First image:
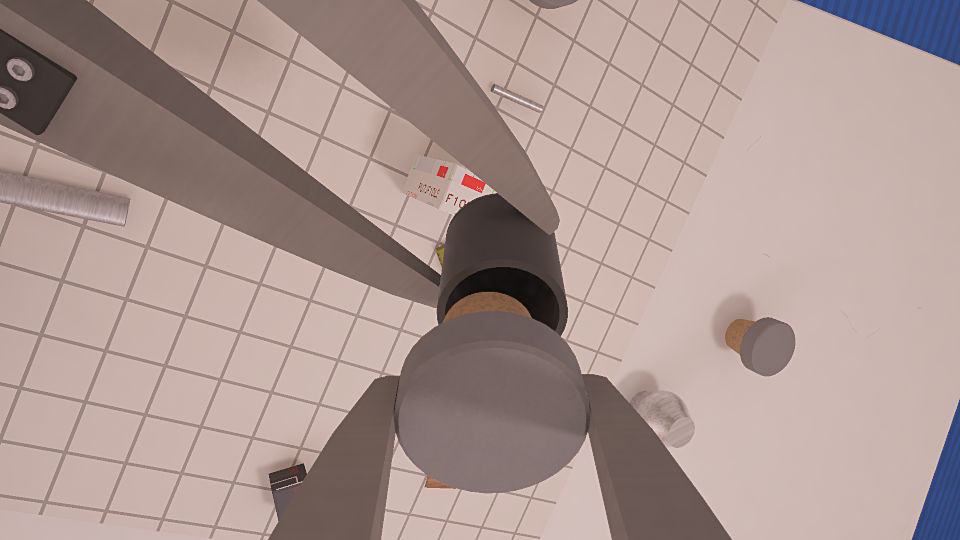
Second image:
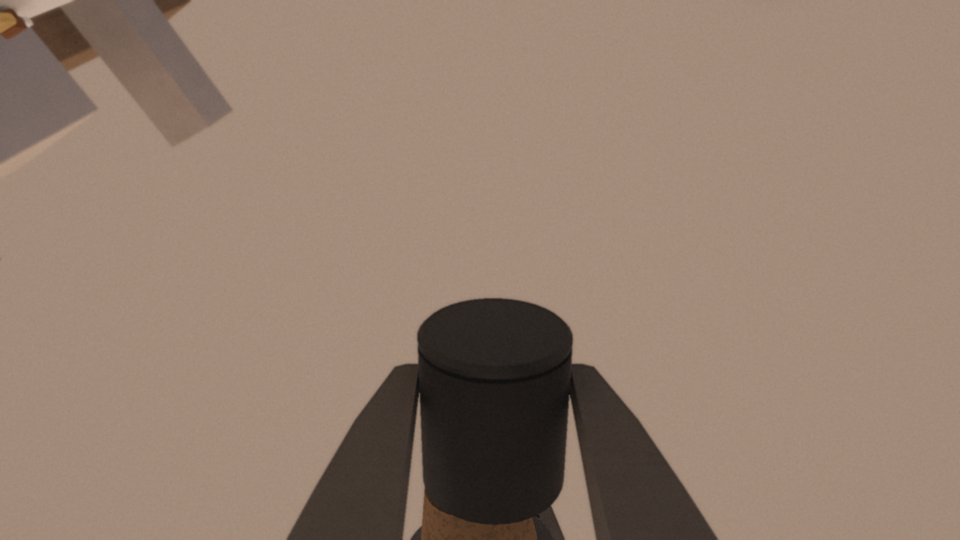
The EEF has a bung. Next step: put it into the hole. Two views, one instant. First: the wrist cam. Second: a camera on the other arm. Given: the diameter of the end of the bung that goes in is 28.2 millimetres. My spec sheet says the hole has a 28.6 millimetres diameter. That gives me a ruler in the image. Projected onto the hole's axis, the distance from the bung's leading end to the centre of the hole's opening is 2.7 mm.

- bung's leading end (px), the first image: [487, 331]
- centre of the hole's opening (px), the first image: [502, 315]
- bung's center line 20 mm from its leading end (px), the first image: [490, 381]
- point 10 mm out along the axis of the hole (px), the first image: [502, 340]
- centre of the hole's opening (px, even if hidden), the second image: [493, 471]
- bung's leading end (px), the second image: [473, 482]
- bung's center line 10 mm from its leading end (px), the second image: [476, 516]
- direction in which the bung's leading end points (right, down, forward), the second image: [-0.08, -0.94, -0.34]
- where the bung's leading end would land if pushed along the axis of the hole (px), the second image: [473, 473]
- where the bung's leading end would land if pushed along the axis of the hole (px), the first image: [487, 325]
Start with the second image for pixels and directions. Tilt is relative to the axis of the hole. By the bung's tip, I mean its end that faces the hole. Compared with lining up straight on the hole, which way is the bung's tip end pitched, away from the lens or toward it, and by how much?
Away from the lens, 2°
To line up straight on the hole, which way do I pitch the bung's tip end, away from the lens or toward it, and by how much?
Toward the lens, 2°
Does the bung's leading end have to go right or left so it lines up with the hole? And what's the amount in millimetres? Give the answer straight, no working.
5 mm right
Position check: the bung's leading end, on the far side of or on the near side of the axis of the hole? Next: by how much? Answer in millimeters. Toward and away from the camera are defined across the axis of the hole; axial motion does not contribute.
0 mm
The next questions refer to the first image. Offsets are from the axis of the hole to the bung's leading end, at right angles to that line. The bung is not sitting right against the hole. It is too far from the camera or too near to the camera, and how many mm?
Too far from the camera, by 3 mm.
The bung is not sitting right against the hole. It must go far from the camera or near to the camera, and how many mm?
Near to the camera, by 3 mm.
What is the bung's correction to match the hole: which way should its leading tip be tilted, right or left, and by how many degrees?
Right, 2 degrees
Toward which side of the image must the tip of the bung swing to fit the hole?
Right
